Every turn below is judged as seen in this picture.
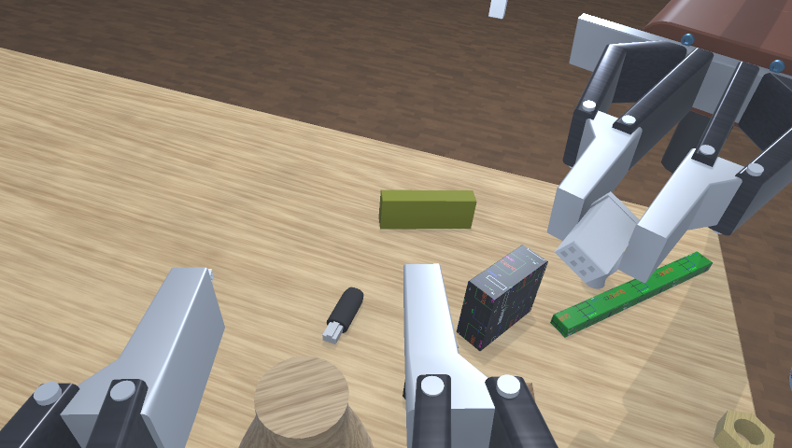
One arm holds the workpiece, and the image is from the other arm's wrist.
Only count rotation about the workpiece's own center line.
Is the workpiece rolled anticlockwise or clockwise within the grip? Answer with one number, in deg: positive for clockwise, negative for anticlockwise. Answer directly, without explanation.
+28

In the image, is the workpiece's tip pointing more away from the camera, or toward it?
toward
